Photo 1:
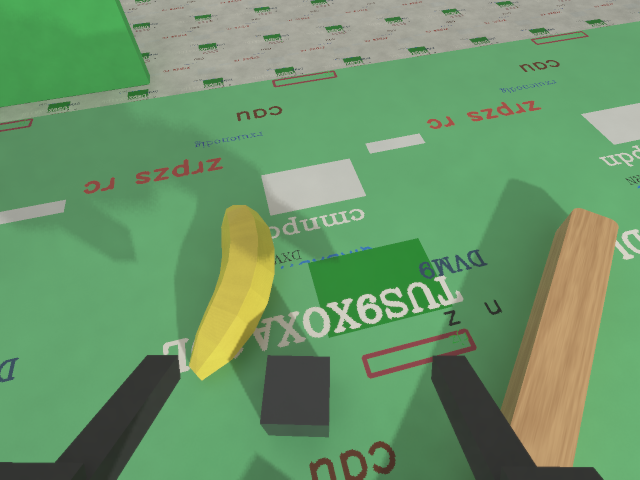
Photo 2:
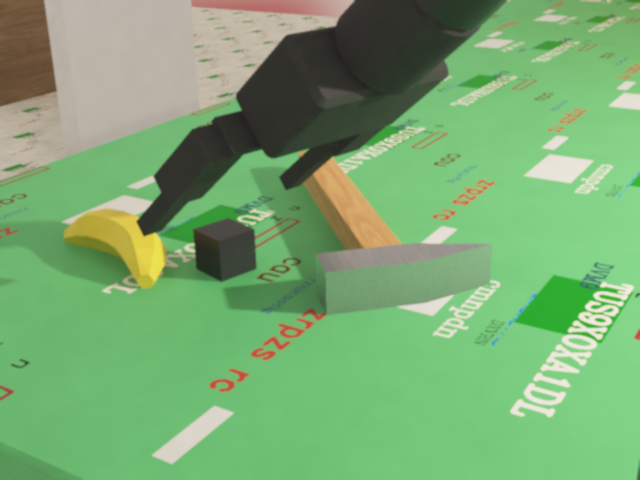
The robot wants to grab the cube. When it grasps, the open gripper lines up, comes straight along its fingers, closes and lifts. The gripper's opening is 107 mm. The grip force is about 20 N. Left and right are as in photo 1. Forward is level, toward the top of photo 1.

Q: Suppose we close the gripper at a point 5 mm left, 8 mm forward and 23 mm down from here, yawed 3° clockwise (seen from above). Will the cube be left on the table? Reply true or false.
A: false
